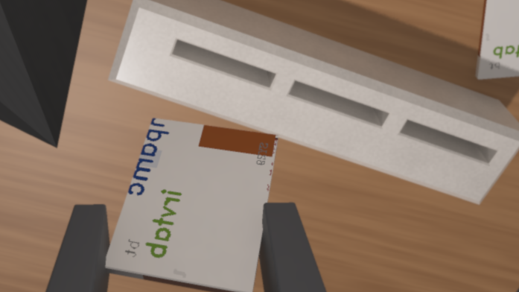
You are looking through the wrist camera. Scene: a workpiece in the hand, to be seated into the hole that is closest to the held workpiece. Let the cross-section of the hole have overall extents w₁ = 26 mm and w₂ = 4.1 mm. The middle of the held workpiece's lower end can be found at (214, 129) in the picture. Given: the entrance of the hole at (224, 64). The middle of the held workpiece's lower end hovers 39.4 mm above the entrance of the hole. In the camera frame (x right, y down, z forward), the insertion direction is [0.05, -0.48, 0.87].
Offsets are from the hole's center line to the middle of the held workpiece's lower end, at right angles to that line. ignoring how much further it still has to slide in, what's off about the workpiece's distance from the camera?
it's too close

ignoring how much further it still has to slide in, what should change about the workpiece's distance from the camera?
make it farther

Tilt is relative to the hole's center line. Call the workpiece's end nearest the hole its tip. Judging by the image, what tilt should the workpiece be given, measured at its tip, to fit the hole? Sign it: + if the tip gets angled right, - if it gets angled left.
-10°

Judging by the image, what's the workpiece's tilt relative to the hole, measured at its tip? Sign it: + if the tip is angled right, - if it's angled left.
10°

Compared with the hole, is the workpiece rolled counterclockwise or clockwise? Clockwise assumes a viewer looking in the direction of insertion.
Counterclockwise

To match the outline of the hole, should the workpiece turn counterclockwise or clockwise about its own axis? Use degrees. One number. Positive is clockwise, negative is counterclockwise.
+19

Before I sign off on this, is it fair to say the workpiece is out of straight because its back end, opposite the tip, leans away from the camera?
Yes

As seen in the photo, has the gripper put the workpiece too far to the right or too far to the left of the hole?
It has put it too far to the left.

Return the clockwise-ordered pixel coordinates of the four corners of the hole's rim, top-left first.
(177, 40), (276, 74), (269, 88), (171, 54)

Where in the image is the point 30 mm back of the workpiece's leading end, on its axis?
(179, 271)

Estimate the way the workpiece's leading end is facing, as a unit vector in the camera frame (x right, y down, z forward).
[0.22, -0.76, 0.61]

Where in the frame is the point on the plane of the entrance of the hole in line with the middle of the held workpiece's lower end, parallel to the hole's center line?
(215, 51)

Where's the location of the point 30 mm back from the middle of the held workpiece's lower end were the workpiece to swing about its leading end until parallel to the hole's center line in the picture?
(212, 226)
